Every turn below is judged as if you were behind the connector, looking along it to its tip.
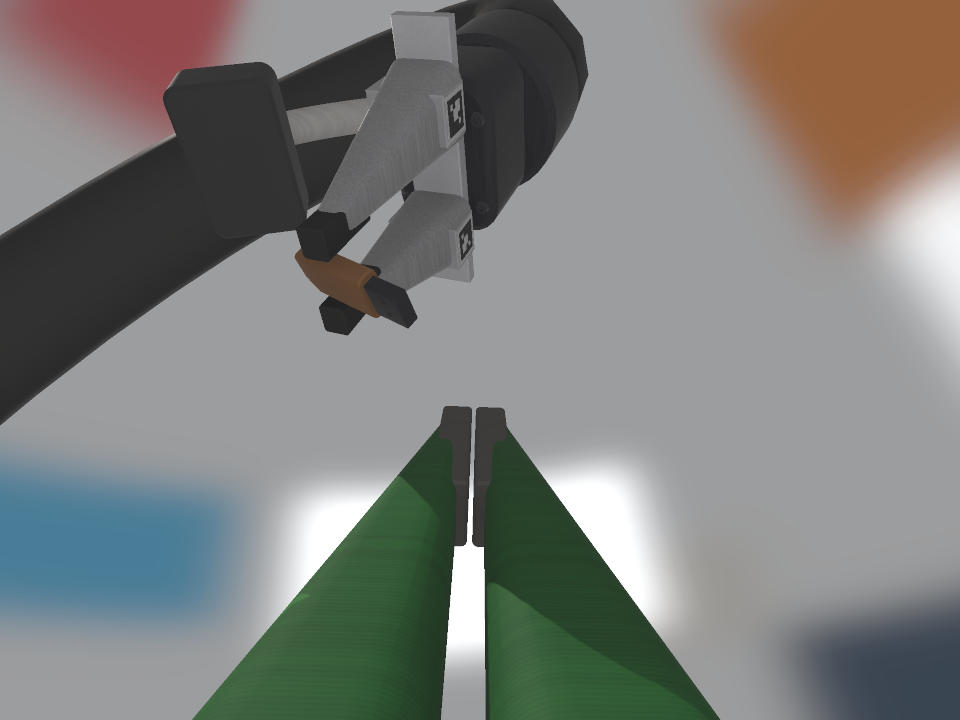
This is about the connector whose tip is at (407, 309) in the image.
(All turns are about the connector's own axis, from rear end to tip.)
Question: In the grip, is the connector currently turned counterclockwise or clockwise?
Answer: clockwise

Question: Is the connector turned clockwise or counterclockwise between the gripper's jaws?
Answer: clockwise
